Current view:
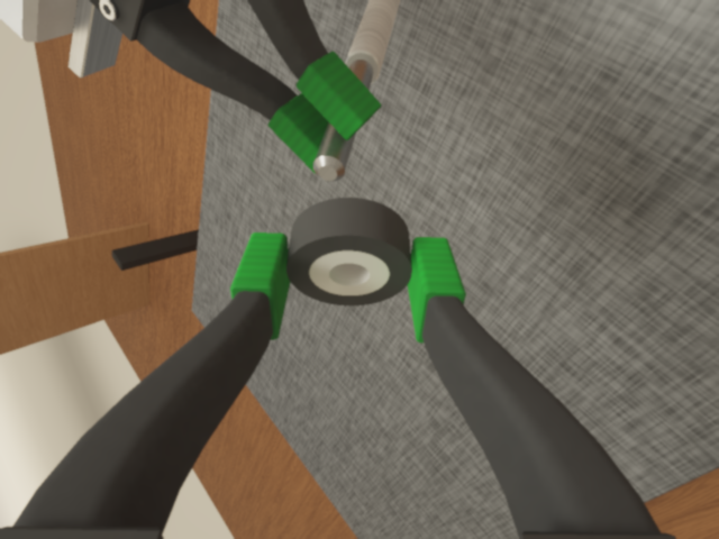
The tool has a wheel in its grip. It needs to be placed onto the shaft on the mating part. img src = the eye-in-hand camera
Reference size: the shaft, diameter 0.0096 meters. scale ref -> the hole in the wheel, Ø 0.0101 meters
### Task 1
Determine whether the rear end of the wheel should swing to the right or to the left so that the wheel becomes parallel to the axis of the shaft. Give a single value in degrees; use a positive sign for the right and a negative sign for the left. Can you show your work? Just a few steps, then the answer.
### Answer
Leading end at (350, 236)
10 mm back along its center line: (349, 267)
If it were straight, that would be at (342, 266)
The difference has a component of 6.7 px to the right
At about 3.99 px/mm, that's 6.7 / 3.99 = 1.7 mm
Its rear end leans asin(1.7 / 10) = 10° that way, so its leading end points to the left
Answer: -10
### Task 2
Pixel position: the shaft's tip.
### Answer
(327, 173)
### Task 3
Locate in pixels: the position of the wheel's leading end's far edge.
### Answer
(338, 269)
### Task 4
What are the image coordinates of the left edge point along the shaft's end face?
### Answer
(318, 170)
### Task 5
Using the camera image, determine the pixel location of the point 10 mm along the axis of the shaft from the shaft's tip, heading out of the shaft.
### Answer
(319, 197)
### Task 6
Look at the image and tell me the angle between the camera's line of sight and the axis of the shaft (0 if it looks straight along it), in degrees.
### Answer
43
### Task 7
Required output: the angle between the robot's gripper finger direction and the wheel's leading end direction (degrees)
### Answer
19
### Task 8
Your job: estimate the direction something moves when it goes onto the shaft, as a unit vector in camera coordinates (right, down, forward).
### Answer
[0.17, -0.79, 0.58]
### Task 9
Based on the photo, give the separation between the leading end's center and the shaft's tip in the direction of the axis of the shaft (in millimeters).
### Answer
21.2
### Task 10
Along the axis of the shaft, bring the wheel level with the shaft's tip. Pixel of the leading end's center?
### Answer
(363, 182)
